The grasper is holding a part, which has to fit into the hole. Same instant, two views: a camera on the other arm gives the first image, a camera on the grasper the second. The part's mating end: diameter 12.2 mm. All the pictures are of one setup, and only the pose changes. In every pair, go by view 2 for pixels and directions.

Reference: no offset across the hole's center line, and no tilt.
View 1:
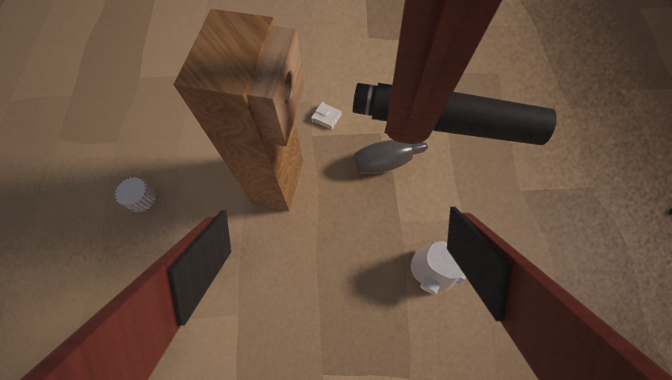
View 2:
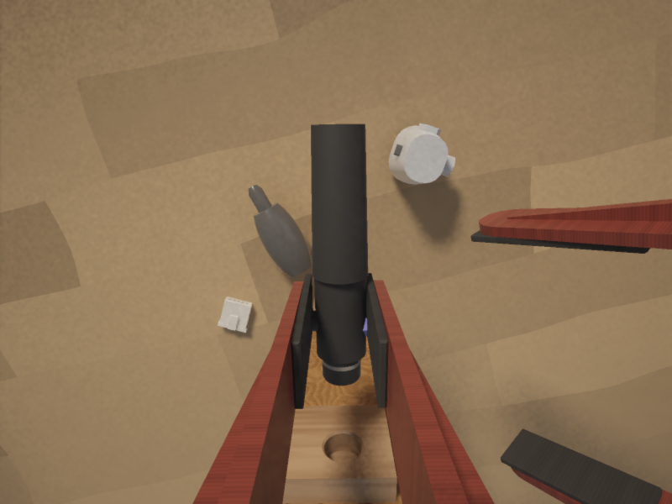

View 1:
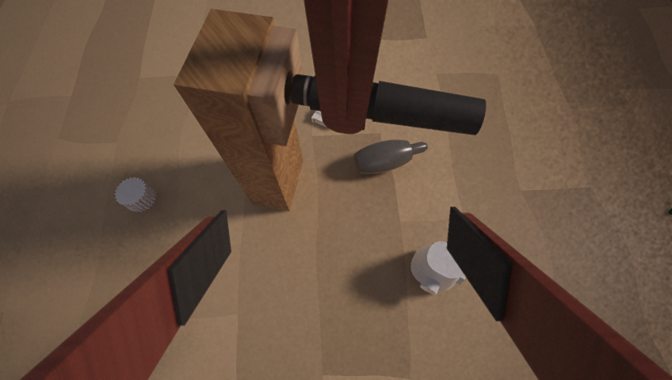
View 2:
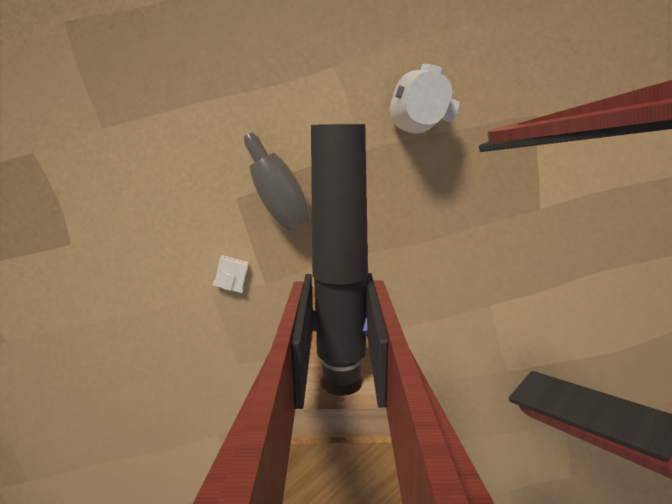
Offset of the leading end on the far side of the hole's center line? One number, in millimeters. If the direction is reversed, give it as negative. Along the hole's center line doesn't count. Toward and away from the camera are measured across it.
0.2
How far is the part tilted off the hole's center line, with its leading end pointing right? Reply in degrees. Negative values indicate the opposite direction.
0
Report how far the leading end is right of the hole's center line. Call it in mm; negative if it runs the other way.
0.0
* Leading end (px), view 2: (341, 374)

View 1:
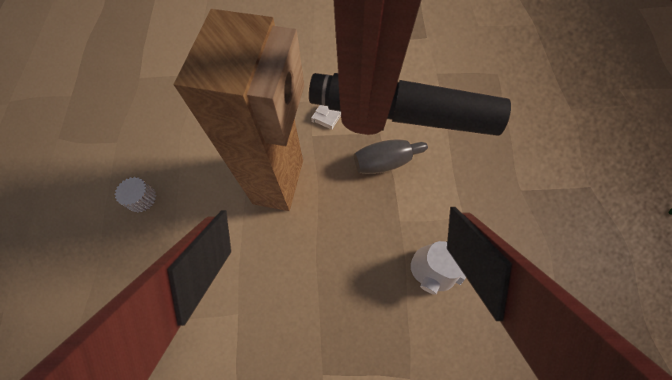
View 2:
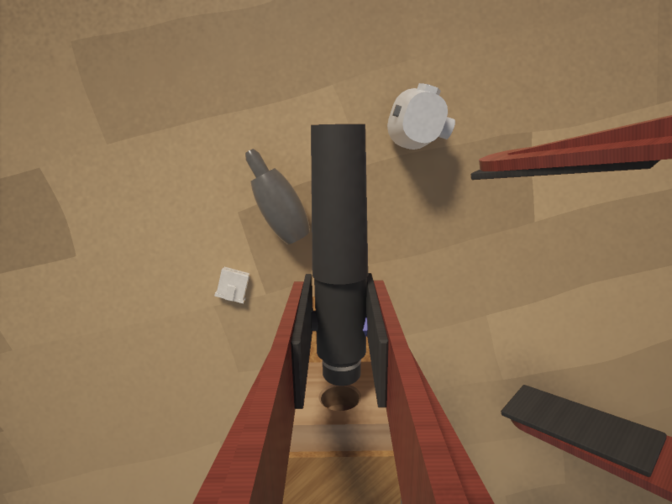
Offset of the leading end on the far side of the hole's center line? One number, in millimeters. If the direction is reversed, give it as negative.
-2.7
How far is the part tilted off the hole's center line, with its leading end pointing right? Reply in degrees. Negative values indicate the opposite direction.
0
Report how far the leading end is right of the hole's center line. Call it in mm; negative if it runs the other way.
0.7
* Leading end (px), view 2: (341, 374)

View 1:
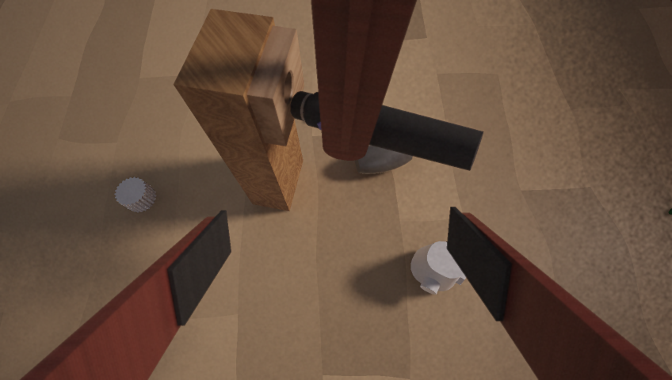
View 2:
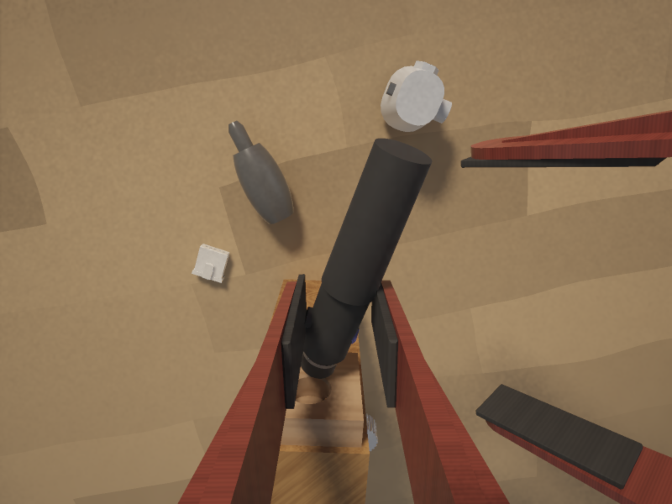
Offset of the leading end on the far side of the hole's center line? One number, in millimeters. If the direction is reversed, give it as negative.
7.9
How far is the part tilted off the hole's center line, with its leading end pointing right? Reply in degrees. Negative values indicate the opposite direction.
-14
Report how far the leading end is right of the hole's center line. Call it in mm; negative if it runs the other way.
2.3
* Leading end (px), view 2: (316, 364)

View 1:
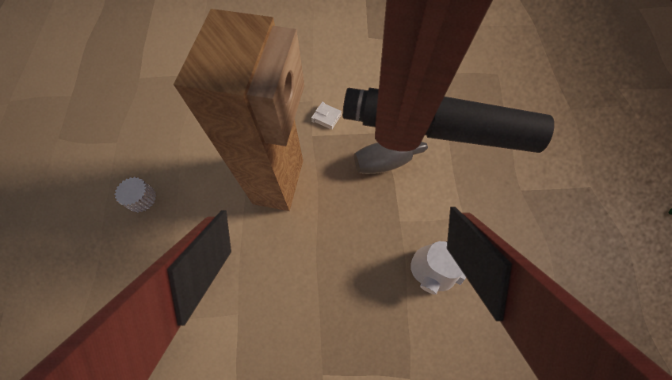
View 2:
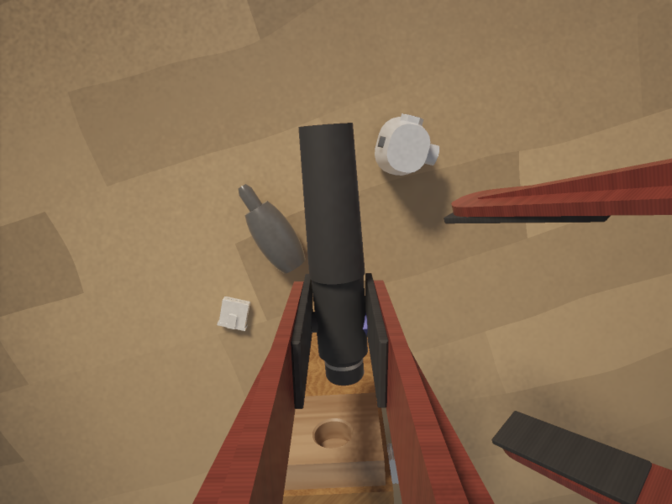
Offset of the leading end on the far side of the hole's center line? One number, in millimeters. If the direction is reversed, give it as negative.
-3.6
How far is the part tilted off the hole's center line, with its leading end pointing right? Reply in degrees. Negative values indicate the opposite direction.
0
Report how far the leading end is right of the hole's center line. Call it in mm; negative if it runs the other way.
5.7
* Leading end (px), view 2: (344, 374)

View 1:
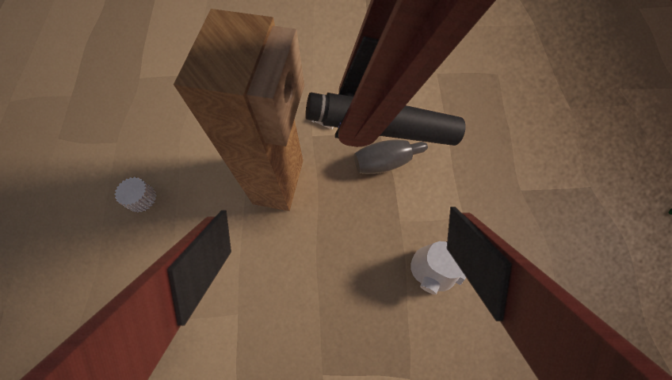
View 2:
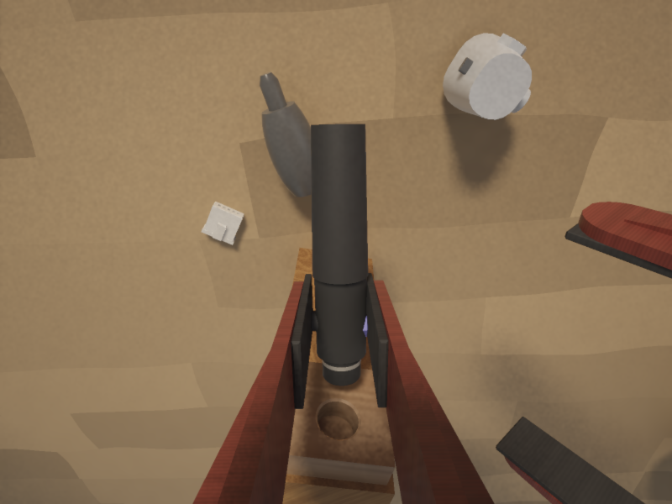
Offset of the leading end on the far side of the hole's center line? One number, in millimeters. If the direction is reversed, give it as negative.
10.4
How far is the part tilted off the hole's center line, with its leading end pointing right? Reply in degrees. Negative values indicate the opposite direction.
14
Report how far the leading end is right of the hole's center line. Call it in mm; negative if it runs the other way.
-2.7
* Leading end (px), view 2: (341, 374)
